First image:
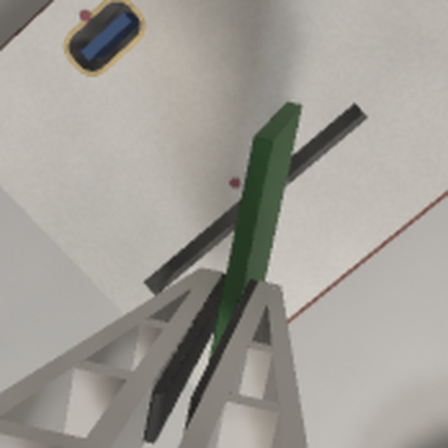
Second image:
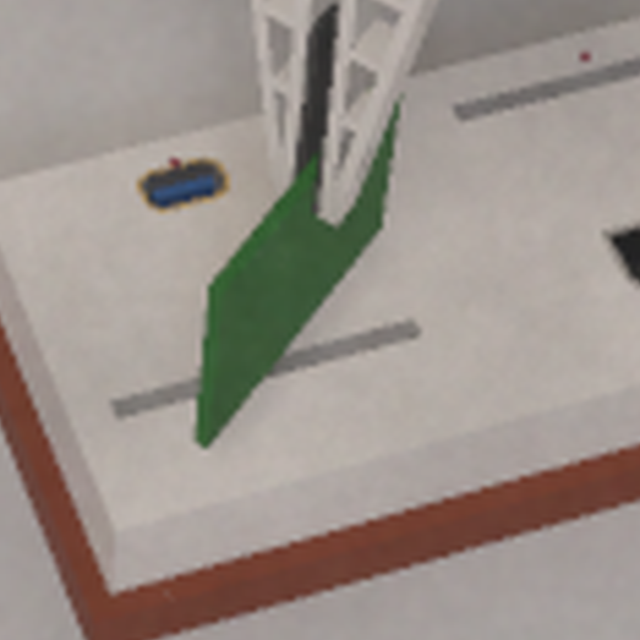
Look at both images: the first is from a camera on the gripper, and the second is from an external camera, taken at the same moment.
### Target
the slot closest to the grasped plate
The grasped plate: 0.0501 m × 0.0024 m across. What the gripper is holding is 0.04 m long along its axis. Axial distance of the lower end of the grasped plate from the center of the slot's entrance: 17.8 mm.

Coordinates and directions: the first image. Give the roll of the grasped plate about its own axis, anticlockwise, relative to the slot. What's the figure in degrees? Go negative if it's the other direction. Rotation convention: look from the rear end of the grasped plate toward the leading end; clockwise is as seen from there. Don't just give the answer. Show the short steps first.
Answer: Across its leading end, its midline runs from (256, 251) to (270, 254)
Matched to the slot, that would run from (258, 247) to (268, 258)
So it's rolled about 37° anticlockwise
Answer: 37

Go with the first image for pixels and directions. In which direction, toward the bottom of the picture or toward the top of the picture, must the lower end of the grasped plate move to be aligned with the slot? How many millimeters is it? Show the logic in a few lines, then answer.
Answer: Leading end at (263, 252), slot at (252, 202)
Gap along the axis ≈ 17.8 mm
Pushed straight in, it lands at (276, 228)
Its miss has a component of 26.1 px toward the bottom of the picture
Scale that way ≈ 5.41 px/mm
Offset = 26.1 / 5.41 = 4.8 mm
Answer: 4.8 mm up

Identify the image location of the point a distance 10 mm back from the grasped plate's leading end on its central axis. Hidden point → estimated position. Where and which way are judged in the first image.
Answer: (255, 269)

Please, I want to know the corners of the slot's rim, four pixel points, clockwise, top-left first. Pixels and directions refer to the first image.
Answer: (142, 282), (355, 102), (368, 117), (155, 296)

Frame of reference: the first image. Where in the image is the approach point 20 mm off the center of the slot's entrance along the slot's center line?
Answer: (235, 227)

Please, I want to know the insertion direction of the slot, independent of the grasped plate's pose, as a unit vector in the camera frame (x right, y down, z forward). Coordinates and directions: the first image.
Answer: [0.00, -0.28, 0.96]

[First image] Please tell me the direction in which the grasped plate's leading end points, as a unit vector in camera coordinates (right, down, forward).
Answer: [0.00, -0.28, 0.96]

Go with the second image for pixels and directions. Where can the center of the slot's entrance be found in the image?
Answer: (267, 368)

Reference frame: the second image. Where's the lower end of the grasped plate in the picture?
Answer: (289, 333)

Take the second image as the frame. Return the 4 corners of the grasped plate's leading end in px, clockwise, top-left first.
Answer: (368, 222), (381, 229), (207, 451), (193, 443)

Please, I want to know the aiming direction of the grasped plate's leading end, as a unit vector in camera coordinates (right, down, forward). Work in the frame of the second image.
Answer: [-0.03, 0.69, 0.73]

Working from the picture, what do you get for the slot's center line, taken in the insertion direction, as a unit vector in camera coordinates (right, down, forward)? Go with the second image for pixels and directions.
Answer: [-0.03, 0.69, 0.73]

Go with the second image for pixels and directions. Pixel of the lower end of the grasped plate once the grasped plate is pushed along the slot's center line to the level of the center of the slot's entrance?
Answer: (281, 400)
